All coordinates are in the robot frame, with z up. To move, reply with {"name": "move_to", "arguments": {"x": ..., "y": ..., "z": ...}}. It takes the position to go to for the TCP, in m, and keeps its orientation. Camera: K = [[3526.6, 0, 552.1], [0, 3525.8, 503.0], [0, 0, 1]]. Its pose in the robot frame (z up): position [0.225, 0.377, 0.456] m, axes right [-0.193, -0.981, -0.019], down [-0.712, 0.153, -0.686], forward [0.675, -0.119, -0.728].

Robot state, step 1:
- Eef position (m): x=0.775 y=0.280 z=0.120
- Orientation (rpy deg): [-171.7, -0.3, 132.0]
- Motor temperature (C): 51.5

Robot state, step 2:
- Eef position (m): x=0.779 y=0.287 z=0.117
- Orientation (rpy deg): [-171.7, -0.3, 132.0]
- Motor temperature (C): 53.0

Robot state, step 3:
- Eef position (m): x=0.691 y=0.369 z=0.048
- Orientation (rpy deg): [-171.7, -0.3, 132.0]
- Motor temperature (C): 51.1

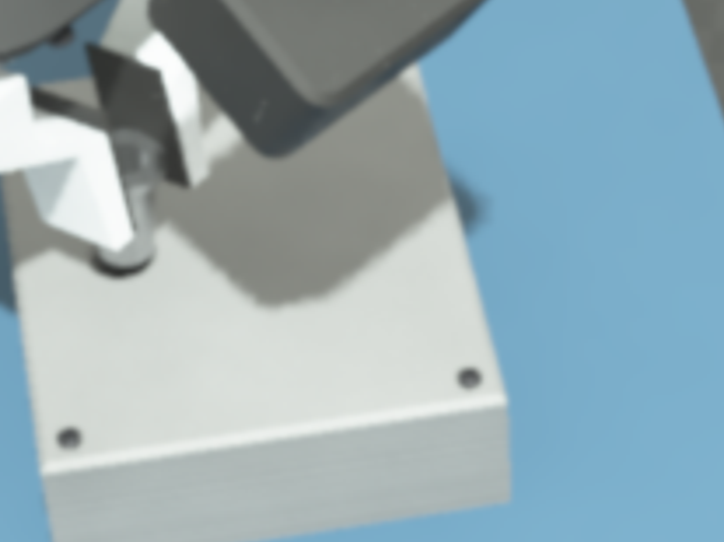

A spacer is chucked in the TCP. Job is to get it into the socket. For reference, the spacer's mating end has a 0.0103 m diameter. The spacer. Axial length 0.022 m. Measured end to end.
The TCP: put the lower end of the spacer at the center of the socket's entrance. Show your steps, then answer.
Now at x=0.691 y=0.369 z=0.048
Move by x=0.000 y=0.001 z=-0.003
x: 0.691 + 0.000 = 0.691
y: 0.369 + 0.001 = 0.370
z: 0.048 - 0.003 = 0.045
=> {"name": "move_to", "arguments": {"x": 0.691, "y": 0.370, "z": 0.045}}
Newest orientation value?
[-171.7, -0.3, 132.0]
